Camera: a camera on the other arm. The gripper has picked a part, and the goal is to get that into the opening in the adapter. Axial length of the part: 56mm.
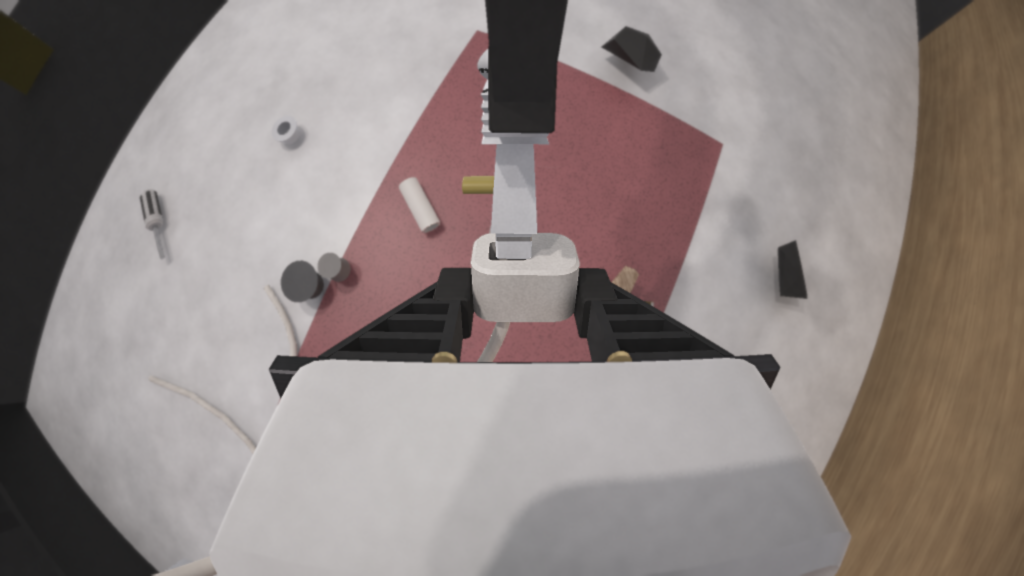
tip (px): [513, 250]
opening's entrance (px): [507, 250]
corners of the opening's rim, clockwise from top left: [489, 242], [525, 242], [527, 260], [488, 260]
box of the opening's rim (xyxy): [488, 242, 527, 260]
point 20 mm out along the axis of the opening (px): [508, 183]
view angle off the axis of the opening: 61°
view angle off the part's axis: 61°
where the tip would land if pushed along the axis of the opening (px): [513, 251]

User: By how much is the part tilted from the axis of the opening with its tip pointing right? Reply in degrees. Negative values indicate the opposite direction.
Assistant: 0

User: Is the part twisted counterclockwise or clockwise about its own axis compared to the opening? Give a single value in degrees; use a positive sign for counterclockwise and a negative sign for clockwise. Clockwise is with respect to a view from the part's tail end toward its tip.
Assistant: 0

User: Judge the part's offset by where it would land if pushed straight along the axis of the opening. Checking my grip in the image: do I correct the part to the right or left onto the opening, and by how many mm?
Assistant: Left, 1.6 mm
